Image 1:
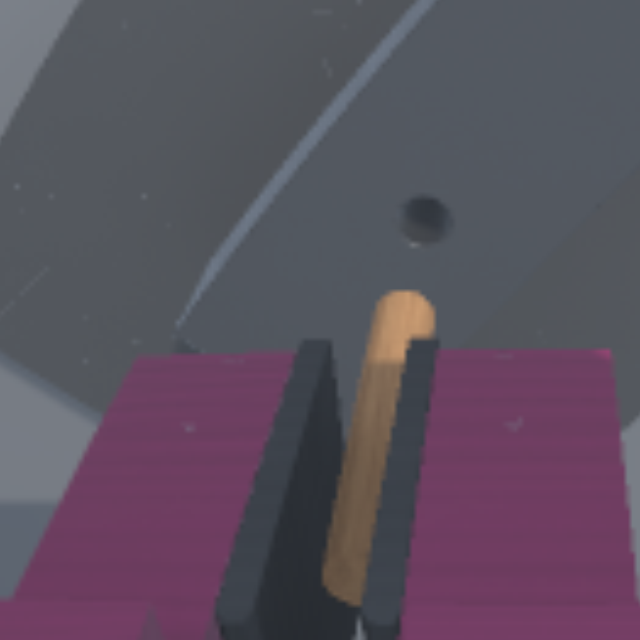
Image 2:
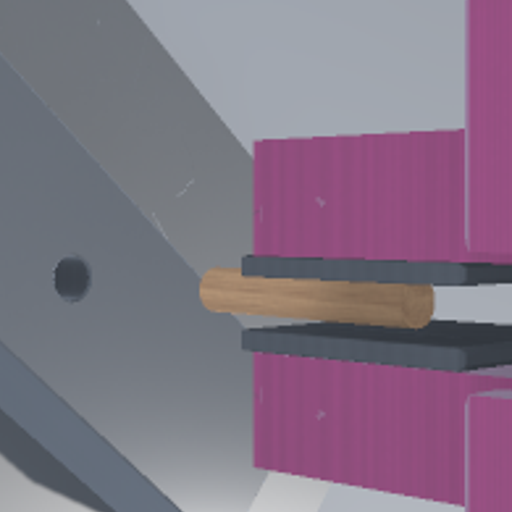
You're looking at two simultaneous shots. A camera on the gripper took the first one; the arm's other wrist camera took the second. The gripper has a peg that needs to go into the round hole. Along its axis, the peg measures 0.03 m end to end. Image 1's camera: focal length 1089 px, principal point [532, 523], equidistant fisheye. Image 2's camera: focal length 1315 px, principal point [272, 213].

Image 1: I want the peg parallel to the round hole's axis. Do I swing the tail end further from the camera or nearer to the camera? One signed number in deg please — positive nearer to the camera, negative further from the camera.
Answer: 3
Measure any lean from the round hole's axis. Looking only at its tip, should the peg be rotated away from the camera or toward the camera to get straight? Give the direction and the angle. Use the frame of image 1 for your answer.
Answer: Away from the camera, 3°
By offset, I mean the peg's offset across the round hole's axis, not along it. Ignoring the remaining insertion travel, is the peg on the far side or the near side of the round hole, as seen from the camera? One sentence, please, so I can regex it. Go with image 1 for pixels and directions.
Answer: It is on the near side.
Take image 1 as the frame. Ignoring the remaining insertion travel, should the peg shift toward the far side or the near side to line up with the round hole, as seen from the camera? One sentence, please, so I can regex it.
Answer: It should shift toward the far side.
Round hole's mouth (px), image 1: [423, 222]
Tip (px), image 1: [404, 316]
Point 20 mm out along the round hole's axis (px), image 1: [404, 318]
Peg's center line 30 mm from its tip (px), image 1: [362, 577]
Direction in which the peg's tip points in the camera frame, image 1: [0.00, -0.69, 0.72]
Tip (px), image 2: [216, 289]
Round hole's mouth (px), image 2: [72, 278]
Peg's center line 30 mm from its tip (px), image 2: [416, 302]
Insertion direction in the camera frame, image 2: [-0.71, 0.00, 0.70]
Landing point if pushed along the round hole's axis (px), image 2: [88, 281]
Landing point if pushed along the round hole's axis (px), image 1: [427, 201]
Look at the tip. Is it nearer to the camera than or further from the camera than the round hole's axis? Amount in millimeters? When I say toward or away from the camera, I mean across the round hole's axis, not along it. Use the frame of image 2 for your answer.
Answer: Further, 2.4 mm
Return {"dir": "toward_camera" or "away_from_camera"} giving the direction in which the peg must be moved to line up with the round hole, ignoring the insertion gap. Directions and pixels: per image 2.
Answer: {"dir": "toward_camera"}
